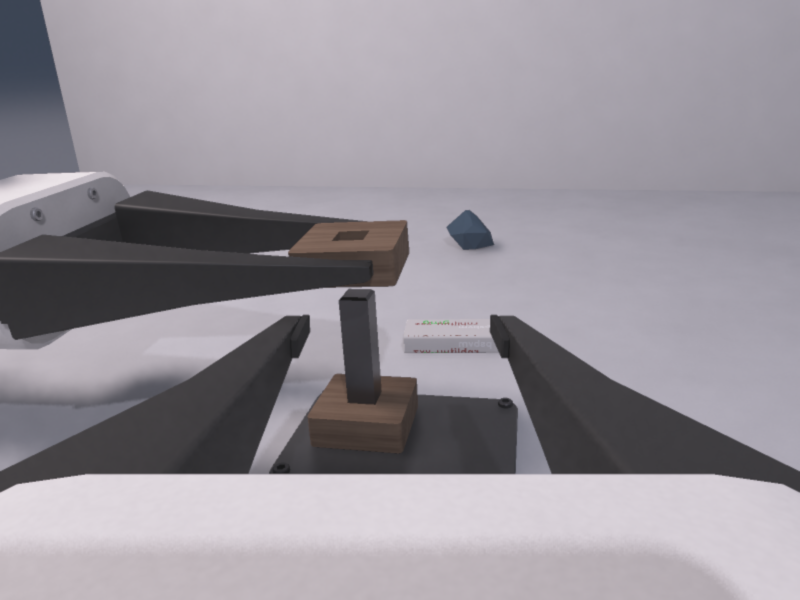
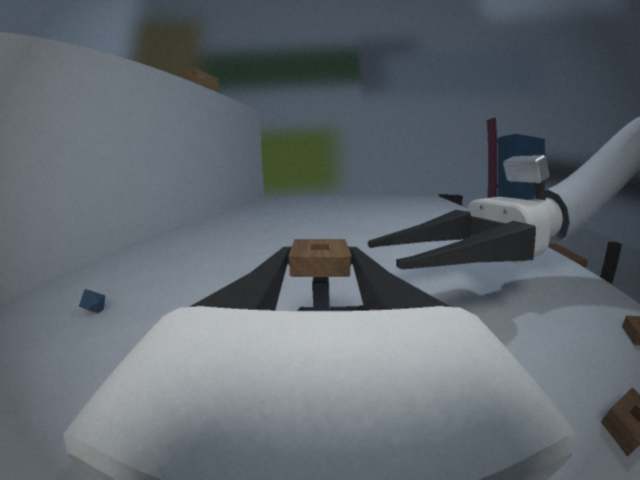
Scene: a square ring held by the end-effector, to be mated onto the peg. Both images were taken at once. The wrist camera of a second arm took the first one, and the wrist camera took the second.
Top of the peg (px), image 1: [356, 292]
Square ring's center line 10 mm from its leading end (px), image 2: [320, 251]
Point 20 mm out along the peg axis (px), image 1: [352, 243]
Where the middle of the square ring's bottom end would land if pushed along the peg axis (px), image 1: [356, 292]
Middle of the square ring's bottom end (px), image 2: [319, 265]
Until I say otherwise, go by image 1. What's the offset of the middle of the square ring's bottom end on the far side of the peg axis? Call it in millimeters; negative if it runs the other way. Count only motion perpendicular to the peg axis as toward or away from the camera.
0.0
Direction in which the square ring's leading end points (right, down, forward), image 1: [0.08, 0.92, 0.38]
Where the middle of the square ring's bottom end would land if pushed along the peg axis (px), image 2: [320, 278]
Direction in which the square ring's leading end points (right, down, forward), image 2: [0.00, 0.96, 0.29]
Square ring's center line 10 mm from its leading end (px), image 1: [351, 244]
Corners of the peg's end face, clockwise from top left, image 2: [314, 275], [327, 275], [327, 280], [313, 281]
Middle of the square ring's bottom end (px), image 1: [354, 269]
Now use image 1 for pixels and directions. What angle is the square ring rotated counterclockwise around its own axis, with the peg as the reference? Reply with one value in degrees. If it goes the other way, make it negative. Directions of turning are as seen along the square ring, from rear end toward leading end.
3
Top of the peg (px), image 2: [320, 278]
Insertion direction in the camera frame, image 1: [0.05, 0.94, 0.35]
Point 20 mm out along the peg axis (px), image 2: [319, 251]
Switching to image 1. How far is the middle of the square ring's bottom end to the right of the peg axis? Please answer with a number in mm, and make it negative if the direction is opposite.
-0.1
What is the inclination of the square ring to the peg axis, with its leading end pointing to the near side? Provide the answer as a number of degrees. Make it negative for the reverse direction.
-2
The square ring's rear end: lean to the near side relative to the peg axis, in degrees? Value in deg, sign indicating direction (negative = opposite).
2
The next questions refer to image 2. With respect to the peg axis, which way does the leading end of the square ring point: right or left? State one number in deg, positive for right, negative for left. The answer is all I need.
-3
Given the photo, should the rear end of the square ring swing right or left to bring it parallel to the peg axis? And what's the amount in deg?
3° left
